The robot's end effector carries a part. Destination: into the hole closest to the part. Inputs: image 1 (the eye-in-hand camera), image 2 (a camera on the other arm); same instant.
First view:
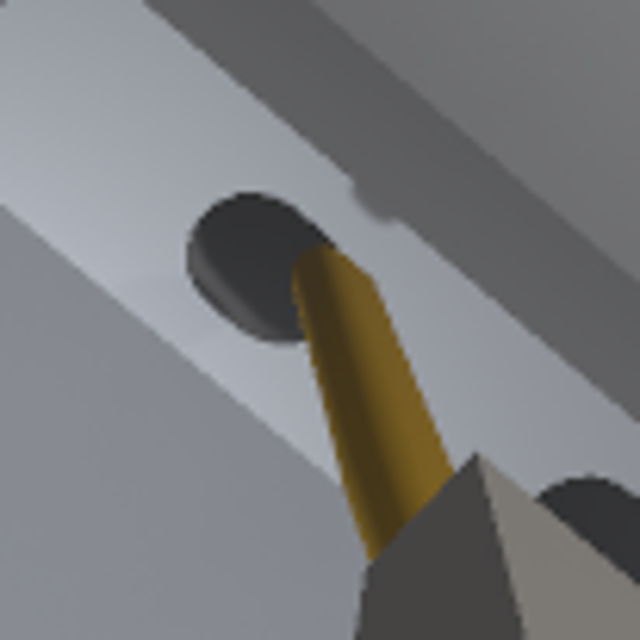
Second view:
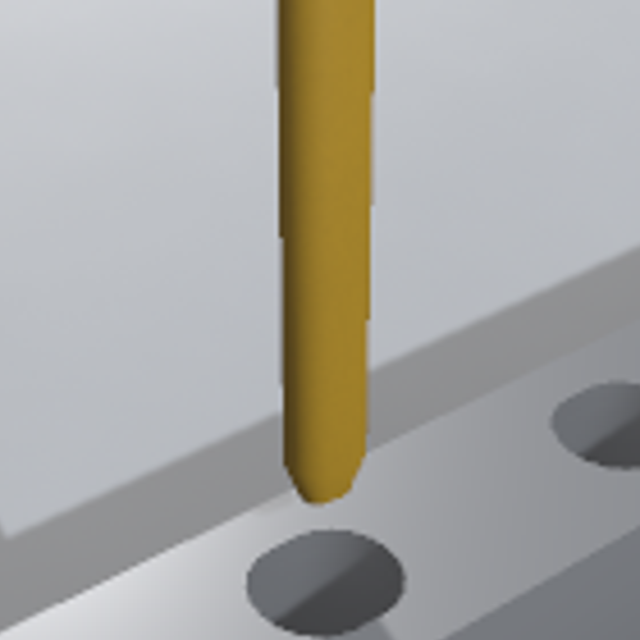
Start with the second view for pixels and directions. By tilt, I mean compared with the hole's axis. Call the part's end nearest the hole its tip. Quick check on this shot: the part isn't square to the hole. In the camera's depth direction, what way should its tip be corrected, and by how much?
Away from the camera, 11°
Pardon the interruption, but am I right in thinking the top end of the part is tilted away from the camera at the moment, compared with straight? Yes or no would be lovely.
Yes
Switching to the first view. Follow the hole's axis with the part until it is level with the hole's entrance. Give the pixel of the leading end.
(337, 254)
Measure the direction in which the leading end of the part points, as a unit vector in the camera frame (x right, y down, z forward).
[-0.13, -0.07, 0.99]
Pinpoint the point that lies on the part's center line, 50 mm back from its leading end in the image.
(392, 457)
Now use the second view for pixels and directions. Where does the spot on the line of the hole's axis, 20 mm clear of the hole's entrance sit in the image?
(352, 420)
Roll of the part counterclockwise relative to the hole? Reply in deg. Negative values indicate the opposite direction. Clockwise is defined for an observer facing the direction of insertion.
0
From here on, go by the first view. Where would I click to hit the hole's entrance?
(267, 269)
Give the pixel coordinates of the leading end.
(331, 276)
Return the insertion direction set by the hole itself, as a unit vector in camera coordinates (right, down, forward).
[0.06, -0.21, 0.98]
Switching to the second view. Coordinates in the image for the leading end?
(325, 493)
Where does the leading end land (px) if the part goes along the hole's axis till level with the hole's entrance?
(319, 533)
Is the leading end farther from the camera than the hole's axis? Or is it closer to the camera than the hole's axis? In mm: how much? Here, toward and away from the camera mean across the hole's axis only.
farther, 6.9 mm
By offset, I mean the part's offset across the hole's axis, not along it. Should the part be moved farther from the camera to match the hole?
No
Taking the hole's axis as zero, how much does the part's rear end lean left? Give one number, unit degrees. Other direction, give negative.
8
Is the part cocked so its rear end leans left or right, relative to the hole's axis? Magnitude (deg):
left, 8 degrees
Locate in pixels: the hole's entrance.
(326, 581)
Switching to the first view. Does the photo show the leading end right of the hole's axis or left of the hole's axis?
right
